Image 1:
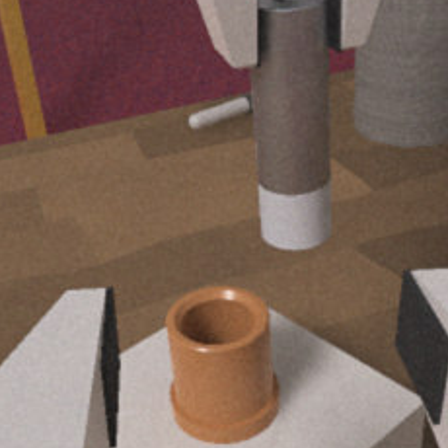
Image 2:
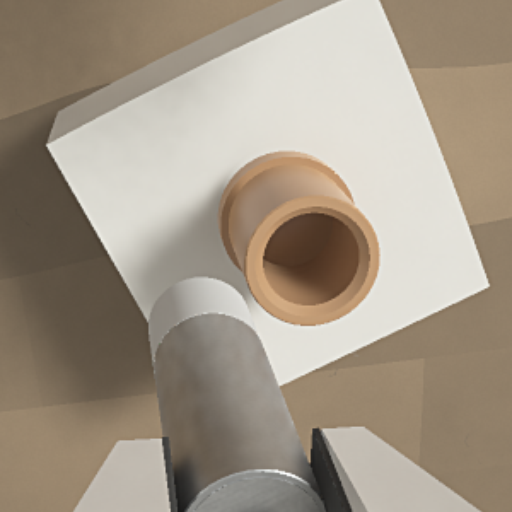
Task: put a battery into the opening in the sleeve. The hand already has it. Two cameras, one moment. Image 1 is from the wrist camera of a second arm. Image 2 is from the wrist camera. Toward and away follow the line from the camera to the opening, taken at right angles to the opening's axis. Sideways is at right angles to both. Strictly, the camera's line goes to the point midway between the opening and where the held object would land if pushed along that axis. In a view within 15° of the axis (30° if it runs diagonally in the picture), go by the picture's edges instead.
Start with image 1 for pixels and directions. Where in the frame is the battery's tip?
x=296, y=231
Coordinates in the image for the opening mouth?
x=217, y=316
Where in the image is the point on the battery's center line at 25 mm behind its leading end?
x=293, y=157
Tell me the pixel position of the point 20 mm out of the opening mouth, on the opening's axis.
x=212, y=262
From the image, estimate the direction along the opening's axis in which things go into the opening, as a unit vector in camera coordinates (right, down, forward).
[0.07, 0.83, 0.55]
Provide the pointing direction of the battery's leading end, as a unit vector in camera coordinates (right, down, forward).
[0.09, 0.83, 0.55]
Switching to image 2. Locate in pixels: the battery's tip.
x=199, y=324
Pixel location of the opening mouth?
x=313, y=263
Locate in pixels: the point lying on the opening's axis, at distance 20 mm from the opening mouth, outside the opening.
x=333, y=295
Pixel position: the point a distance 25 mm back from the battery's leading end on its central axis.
x=214, y=381
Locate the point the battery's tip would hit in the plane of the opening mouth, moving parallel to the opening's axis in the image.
x=191, y=287
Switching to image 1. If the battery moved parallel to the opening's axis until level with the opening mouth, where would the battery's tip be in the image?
x=297, y=287
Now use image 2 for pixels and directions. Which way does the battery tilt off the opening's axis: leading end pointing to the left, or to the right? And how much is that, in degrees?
1 deg left
